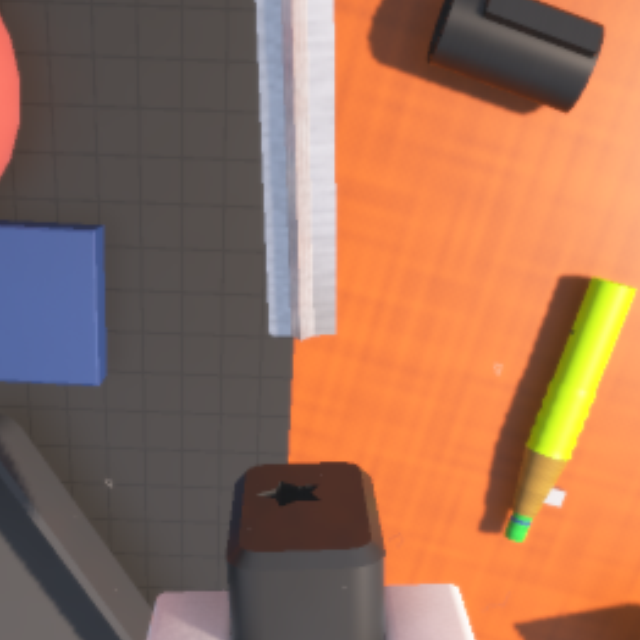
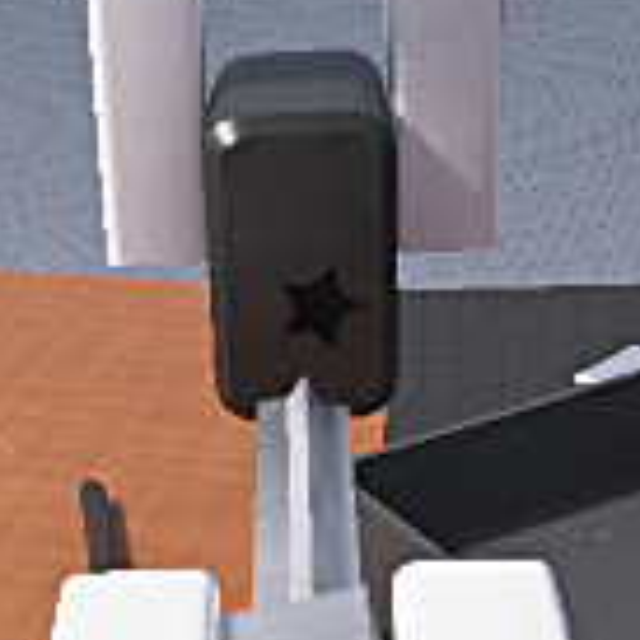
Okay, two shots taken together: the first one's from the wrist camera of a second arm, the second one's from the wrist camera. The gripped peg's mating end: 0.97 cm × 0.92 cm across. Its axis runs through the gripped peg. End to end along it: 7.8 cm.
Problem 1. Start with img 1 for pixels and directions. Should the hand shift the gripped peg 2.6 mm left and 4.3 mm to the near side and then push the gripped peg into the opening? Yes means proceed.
No. Turn the gripped peg 12° clockwise, as seen from its back end. Then make that move, and guide it straight in.

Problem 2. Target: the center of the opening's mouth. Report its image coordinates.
(291, 493)

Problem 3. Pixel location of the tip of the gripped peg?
(303, 331)

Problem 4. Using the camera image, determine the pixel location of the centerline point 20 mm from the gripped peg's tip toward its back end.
(300, 181)

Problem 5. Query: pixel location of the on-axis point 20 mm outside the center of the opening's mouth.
(286, 362)

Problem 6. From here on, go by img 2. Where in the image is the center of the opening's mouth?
(320, 308)

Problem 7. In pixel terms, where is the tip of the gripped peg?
(301, 418)

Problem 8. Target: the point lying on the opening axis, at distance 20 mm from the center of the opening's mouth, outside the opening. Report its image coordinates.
(323, 369)

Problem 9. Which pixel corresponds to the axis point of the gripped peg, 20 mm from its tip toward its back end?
(303, 494)

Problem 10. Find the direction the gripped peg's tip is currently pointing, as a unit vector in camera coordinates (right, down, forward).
[0.04, -0.50, 0.87]

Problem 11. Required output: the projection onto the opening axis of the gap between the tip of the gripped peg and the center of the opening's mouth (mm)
23.1 mm

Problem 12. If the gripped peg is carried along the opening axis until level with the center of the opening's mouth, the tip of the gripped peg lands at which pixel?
(299, 344)

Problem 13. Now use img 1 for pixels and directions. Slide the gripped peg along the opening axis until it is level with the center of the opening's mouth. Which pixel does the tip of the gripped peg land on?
(307, 482)

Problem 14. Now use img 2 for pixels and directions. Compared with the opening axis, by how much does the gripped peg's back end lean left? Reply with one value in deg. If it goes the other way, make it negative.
0

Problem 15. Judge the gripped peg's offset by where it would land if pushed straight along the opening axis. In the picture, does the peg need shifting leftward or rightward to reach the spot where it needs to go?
It needs shifting rightward.

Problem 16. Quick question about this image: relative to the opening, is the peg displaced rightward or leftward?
It's displaced leftward.
